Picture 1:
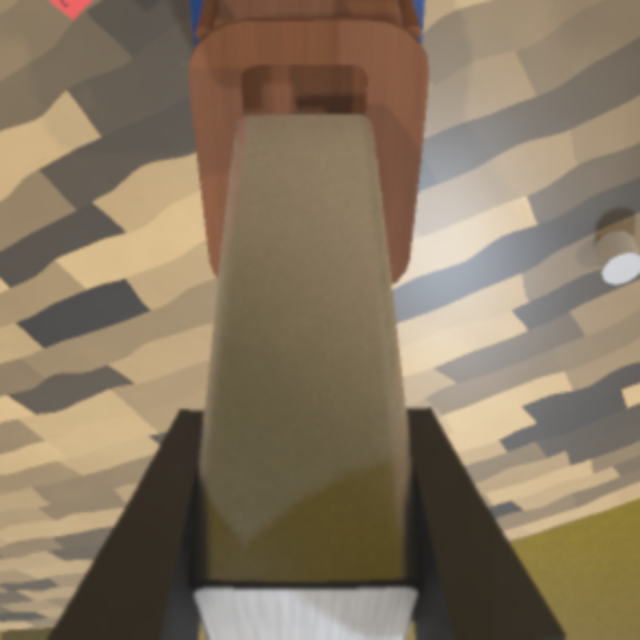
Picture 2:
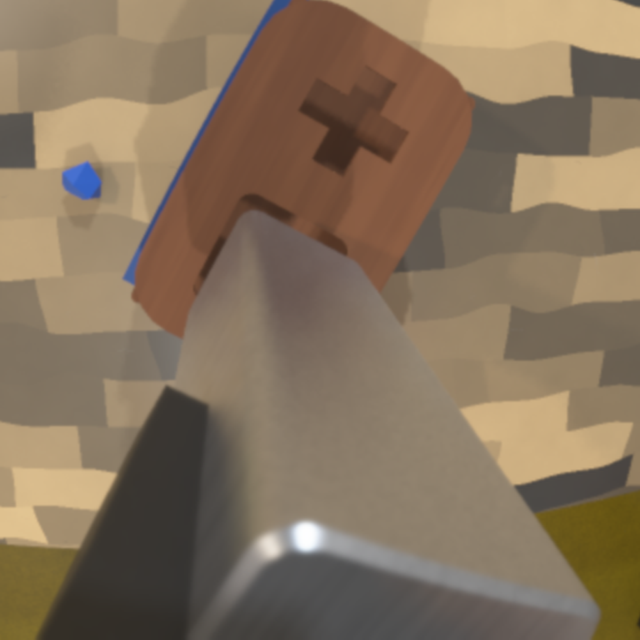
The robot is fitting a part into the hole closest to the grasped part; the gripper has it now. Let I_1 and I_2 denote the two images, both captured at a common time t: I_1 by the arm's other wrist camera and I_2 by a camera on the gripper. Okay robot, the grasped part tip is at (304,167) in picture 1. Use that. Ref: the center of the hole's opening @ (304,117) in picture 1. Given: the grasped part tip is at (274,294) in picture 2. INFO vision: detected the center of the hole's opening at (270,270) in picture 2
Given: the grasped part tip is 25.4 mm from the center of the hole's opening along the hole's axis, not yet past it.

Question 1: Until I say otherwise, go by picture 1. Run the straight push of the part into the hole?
Yes. It's lined up and straight, so slide it straight in.
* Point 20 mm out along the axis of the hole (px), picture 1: (304,156)
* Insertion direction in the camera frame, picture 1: [0.00, -0.57, 0.82]
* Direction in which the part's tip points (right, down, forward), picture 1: [0.00, -0.57, 0.82]
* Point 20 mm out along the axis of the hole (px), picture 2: (273,288)
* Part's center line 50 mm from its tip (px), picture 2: (289,370)
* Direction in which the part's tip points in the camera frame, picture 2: [-0.14, -0.19, 0.97]
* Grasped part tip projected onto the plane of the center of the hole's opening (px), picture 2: (270,270)
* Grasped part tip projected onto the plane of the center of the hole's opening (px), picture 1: (304,117)
